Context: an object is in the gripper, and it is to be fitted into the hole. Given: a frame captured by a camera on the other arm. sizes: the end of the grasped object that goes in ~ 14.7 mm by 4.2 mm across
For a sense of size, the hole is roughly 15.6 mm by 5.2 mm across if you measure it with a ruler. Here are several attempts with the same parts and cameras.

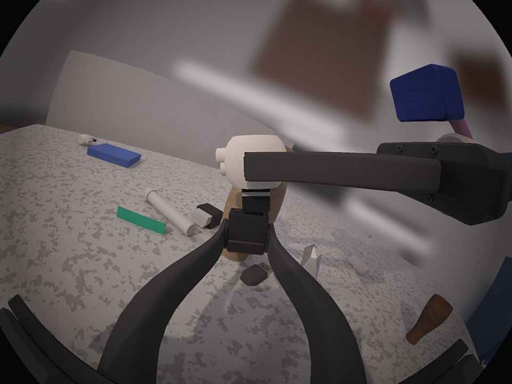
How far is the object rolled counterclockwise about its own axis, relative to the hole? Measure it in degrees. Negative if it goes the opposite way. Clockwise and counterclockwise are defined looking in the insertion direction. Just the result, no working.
-2
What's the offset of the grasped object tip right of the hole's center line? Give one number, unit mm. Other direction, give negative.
+4
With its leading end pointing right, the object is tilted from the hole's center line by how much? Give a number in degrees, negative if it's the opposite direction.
+7
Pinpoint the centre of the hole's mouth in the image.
[249, 212]
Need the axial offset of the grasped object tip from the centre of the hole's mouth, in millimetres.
1 mm

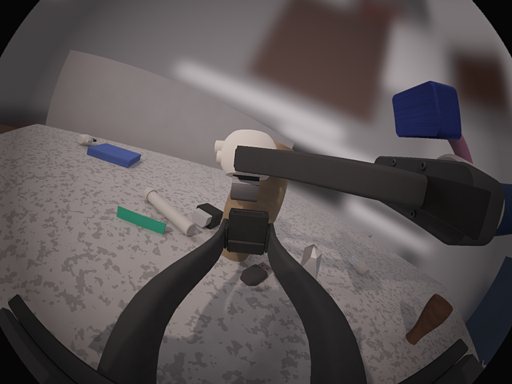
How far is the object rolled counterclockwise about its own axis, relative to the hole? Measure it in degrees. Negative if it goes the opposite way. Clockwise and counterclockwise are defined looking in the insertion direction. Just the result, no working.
0
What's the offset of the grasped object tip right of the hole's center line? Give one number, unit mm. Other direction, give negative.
-4
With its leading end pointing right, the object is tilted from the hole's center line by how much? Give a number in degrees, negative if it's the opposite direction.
0
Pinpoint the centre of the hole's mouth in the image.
[249, 212]
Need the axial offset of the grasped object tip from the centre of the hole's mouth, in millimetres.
6 mm

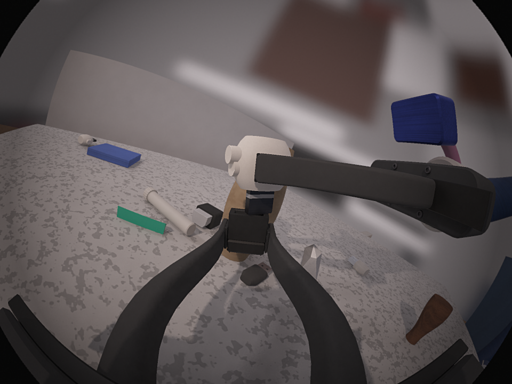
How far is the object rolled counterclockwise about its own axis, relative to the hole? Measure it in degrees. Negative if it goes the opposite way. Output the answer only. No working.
+29
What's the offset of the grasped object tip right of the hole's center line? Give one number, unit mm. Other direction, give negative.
+5
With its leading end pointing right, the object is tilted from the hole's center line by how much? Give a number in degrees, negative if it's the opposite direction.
+1
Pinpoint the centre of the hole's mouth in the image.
[249, 212]
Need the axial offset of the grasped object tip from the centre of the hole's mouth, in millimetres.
0 mm

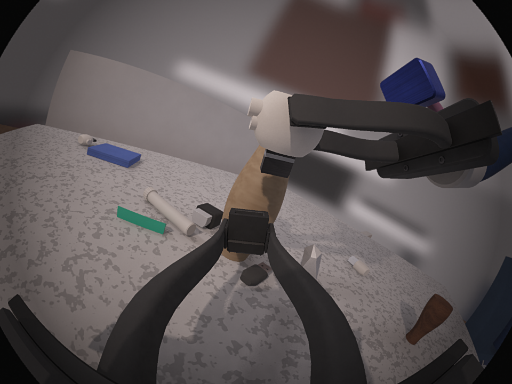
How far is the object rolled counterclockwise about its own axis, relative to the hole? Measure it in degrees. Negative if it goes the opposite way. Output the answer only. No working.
+7
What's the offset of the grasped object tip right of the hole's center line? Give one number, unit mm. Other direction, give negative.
+10
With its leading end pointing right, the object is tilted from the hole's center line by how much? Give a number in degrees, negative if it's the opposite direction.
-9
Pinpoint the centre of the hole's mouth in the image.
[249, 212]
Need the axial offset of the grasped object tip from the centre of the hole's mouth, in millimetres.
23 mm

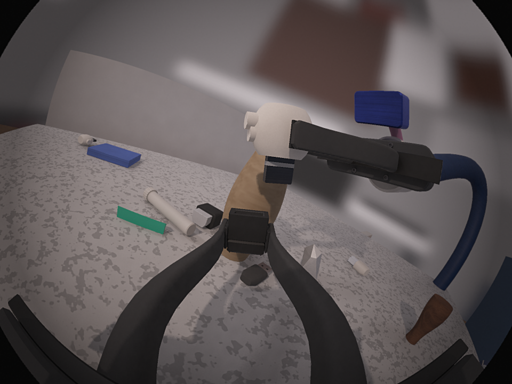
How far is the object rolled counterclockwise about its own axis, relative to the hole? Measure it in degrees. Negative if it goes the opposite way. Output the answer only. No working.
+14
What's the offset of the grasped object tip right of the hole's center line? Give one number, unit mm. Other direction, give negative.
+13
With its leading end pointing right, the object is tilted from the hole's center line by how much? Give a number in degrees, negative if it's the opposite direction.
0
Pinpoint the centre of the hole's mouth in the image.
[249, 212]
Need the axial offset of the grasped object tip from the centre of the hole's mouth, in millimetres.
18 mm

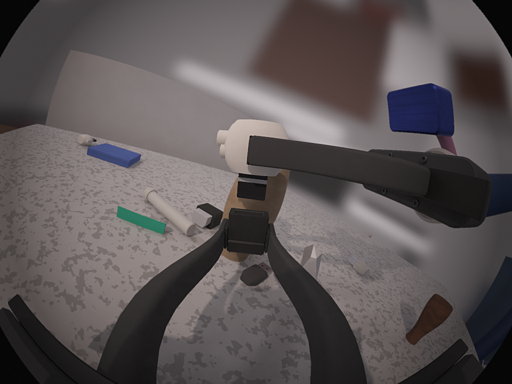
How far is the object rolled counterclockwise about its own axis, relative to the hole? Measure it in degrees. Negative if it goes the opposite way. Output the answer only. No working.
-4
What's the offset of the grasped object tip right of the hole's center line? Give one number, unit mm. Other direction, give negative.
0
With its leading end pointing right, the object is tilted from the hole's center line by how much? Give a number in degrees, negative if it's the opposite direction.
0
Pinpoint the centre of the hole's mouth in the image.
[249, 212]
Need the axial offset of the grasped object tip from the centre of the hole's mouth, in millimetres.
8 mm

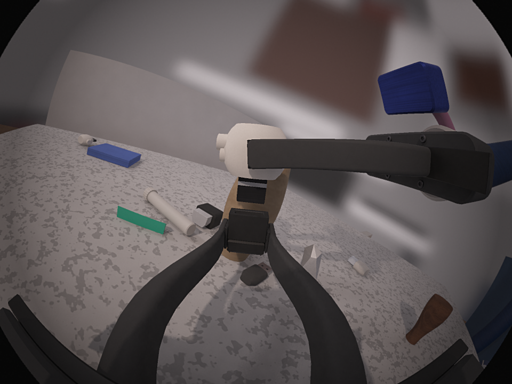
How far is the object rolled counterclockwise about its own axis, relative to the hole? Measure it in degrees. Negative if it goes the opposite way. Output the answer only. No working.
0
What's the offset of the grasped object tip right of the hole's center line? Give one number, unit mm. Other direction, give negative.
0
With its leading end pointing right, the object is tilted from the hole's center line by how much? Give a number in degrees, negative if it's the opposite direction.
0
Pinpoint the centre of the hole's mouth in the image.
[249, 212]
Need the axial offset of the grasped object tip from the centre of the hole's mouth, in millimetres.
6 mm

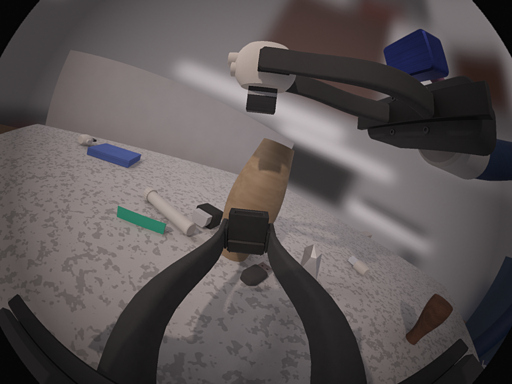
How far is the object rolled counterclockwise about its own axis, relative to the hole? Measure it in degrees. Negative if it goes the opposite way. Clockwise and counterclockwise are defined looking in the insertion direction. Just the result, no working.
0
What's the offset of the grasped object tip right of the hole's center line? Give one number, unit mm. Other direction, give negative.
0
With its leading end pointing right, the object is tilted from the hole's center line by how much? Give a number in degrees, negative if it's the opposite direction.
0
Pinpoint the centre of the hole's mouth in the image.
[249, 212]
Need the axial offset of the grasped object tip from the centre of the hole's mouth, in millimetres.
53 mm
